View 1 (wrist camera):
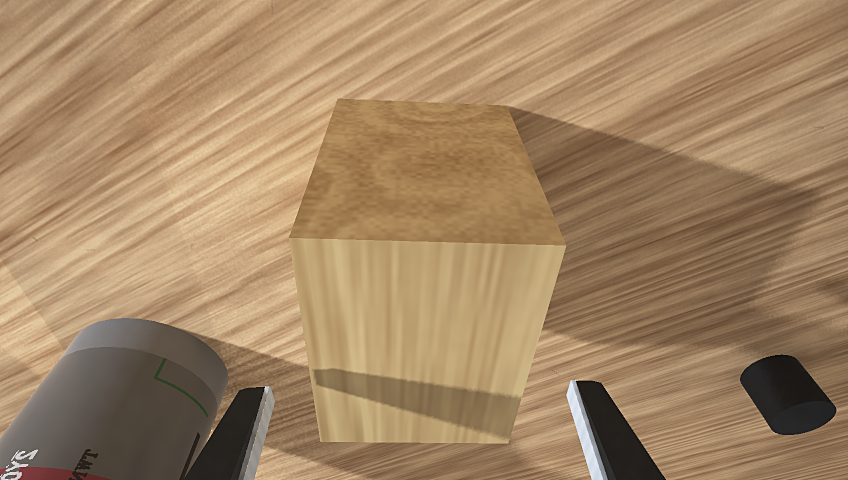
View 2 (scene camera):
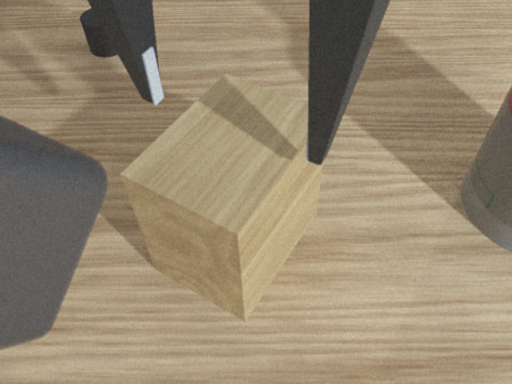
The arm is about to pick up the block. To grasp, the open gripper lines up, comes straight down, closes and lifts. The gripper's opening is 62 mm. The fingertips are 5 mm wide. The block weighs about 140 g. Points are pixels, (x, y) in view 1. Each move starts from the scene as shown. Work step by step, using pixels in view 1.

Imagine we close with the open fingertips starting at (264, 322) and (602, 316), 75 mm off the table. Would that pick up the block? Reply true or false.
Way in: clear.
Between the pads: nothing. They close 7 mm short of it.
Answer: false

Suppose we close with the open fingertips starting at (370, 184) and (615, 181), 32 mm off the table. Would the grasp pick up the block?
Way in: a finger hits the block at (357, 286).
Answer: No.

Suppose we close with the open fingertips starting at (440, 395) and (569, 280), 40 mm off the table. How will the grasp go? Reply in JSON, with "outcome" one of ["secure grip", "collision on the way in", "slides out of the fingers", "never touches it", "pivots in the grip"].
Way in: clear.
The fingers overlap it by 28 mm from their tips.
They meet a corner or a slope.
That's too steep for friction to hold.
Answer: {"outcome": "slides out of the fingers"}

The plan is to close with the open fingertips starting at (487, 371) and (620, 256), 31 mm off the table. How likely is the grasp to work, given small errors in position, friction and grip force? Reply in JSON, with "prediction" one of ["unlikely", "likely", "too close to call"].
Way in: clear.
Between the pads: nothing. They close 7 mm to the side of it.
Answer: {"prediction": "unlikely"}

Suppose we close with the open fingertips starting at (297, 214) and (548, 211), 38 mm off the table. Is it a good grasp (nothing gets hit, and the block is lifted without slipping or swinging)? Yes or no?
Way in: clear.
The fingers overlap it by 30 mm from their tips.
Width at the pads: 49 mm
Once gripped, the pads press on it head-on.
Weight: about 140 g
Center of mass: (419, 263), 20 mm horizontally from the middle of where it's gripped
The pads can hold that.
Answer: Yes

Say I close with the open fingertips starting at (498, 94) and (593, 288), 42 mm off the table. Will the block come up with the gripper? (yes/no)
Way in: clear.
The fingers overlap it by 26 mm from their tips.
They meet a corner or a slope.
That's too steep for friction to hold.
Answer: no
